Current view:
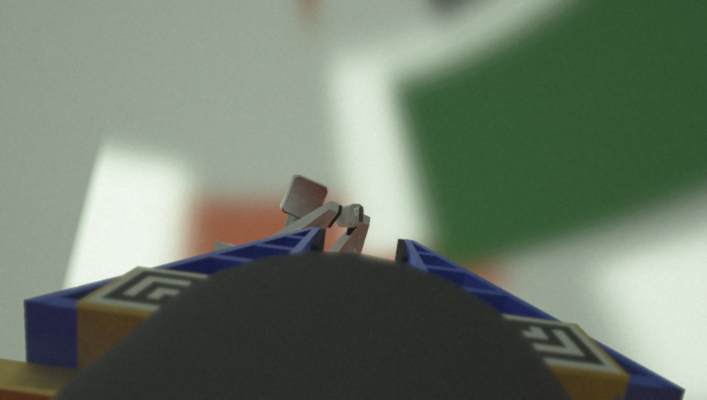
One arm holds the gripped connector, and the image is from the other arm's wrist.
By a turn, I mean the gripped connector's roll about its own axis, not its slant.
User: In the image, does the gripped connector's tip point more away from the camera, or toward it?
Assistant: Toward

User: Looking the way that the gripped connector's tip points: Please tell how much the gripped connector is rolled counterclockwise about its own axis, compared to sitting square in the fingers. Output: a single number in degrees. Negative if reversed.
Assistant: -19

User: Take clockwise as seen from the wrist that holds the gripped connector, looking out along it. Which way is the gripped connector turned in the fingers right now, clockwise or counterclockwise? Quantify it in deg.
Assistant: Clockwise, 19 deg

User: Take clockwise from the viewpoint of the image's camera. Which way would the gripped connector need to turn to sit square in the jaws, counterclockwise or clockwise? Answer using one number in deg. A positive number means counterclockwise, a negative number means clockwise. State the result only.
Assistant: -19

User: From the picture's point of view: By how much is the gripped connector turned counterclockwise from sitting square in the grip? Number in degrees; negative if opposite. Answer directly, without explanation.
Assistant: 19
